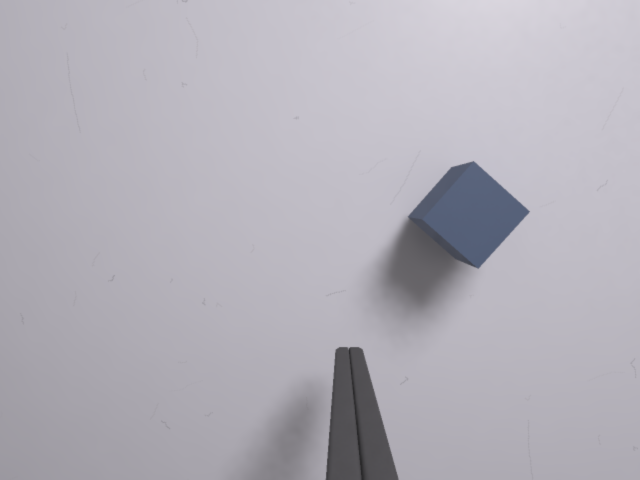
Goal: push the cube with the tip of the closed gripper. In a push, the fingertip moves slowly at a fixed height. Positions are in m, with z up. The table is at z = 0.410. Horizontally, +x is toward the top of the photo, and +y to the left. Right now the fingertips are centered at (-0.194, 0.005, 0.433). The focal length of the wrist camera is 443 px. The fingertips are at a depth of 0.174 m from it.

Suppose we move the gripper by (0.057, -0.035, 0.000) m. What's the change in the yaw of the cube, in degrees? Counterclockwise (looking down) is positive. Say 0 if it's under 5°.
-27

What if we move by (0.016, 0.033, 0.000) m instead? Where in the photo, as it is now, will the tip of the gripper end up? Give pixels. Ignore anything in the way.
(264, 312)
